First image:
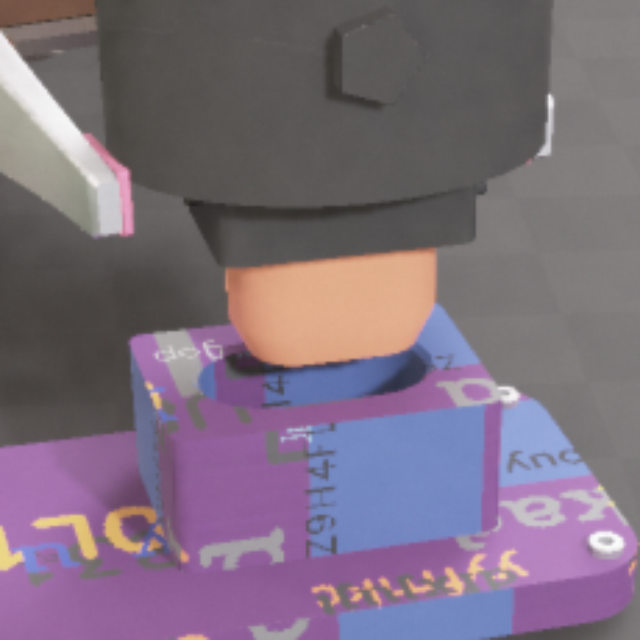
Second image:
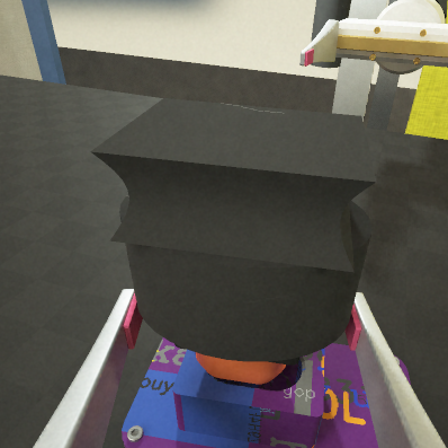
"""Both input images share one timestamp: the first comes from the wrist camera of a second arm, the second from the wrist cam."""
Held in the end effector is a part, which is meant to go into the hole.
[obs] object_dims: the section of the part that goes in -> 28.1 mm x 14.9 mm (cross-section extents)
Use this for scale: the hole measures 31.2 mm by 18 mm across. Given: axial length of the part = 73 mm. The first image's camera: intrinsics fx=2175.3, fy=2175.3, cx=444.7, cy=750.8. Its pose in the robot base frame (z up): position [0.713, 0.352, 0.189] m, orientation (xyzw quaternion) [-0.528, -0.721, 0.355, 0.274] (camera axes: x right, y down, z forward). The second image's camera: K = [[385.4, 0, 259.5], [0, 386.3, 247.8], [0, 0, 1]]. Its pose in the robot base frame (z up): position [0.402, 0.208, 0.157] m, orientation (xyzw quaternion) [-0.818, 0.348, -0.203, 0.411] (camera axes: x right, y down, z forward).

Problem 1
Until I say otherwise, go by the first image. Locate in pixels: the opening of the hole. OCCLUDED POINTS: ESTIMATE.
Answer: (312, 367)

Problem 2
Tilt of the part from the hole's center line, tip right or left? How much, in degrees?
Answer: 0°

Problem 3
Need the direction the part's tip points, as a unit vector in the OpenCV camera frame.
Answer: [-0.02, 0.80, 0.60]

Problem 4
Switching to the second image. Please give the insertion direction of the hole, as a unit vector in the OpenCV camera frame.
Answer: [-0.05, 0.81, 0.58]

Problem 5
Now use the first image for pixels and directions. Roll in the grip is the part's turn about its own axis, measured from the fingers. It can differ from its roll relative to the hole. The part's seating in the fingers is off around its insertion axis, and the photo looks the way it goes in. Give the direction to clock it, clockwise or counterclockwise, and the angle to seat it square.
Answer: counterclockwise, 10°

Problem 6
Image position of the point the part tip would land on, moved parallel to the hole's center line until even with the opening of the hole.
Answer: (332, 353)

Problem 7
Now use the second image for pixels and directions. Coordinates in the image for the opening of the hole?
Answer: (254, 361)

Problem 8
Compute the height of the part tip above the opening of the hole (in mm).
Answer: 2.0 mm

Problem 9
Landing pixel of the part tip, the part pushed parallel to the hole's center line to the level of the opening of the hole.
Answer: (240, 368)

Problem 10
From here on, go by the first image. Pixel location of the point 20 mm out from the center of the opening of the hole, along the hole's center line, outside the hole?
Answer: (309, 227)

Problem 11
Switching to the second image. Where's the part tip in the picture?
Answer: (240, 364)

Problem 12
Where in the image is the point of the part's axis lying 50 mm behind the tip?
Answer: (244, 228)

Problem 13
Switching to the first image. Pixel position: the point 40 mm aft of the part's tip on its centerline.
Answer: (328, 47)

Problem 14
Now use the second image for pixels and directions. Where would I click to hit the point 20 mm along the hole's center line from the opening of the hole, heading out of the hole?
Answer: (256, 316)

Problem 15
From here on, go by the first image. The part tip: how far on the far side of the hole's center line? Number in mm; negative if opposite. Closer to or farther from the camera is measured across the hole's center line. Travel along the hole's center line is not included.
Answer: 4.3

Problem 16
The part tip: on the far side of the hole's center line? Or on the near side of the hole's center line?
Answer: far side

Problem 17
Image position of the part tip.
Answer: (332, 340)
